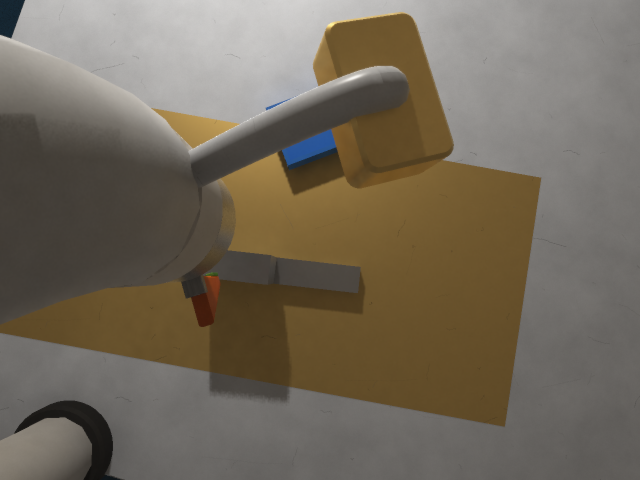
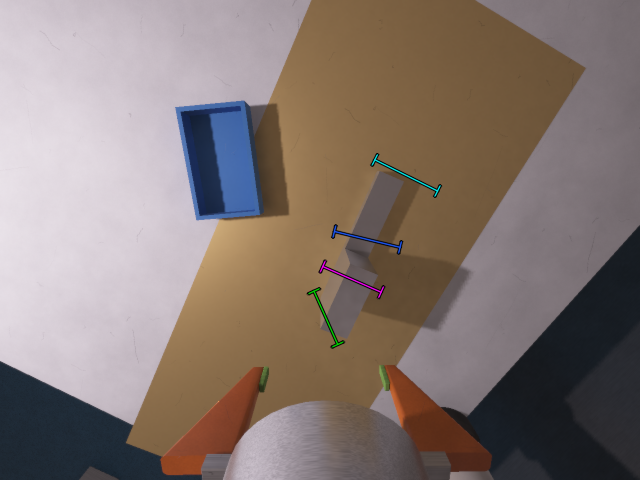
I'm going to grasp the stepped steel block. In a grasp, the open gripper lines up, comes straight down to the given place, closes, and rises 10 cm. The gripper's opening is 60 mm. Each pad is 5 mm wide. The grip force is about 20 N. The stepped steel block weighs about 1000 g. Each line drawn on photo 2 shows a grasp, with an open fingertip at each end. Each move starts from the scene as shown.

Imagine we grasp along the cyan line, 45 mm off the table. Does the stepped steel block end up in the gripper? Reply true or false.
false

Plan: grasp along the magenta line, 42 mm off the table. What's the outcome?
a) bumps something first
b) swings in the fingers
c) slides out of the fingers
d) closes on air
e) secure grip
e

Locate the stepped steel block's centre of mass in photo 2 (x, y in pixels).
[351, 272]
